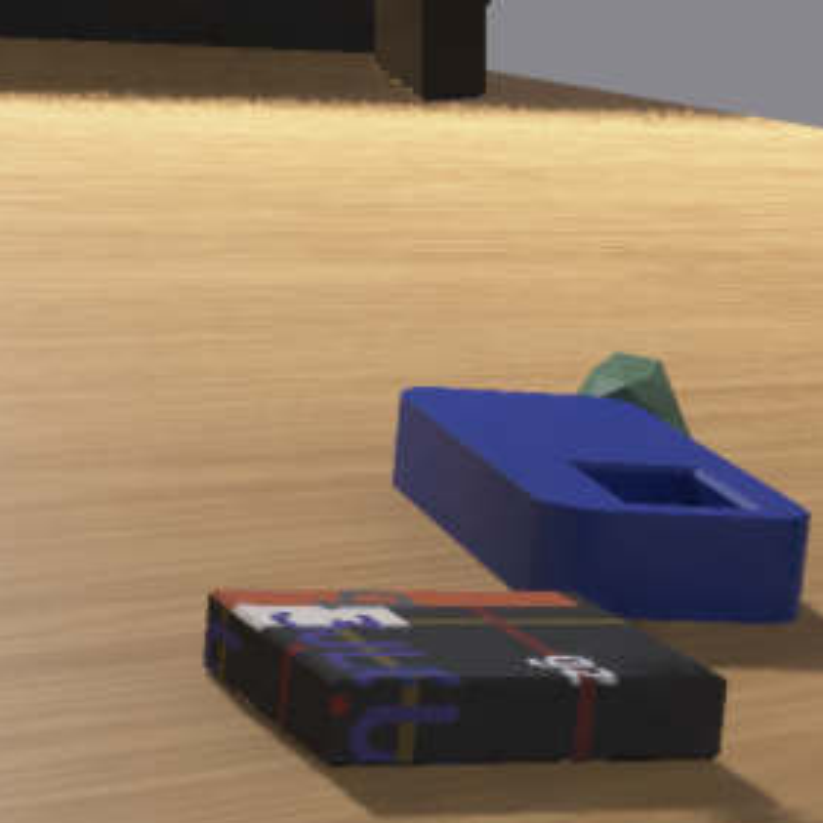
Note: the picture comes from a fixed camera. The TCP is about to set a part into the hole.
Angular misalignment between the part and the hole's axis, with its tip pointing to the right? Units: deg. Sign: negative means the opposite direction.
4.8

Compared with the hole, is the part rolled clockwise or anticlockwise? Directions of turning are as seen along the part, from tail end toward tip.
anticlockwise

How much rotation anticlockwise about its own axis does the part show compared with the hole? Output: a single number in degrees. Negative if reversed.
6.9

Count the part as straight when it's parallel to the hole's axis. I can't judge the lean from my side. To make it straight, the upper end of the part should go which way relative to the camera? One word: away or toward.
away

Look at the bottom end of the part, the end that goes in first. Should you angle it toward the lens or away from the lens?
toward

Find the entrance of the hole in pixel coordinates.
(662, 484)

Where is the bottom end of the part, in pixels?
(429, 84)

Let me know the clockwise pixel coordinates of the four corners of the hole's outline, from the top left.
(573, 462), (692, 468), (754, 508), (630, 502)

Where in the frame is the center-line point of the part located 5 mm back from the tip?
(429, 44)

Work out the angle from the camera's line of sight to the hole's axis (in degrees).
79.9

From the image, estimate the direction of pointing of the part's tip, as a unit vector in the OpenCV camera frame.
[-0.02, 0.91, 0.41]

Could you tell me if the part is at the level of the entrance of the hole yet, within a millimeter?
no

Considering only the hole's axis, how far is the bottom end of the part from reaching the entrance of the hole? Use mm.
46.2 mm

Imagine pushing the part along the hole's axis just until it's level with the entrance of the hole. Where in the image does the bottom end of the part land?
(396, 456)
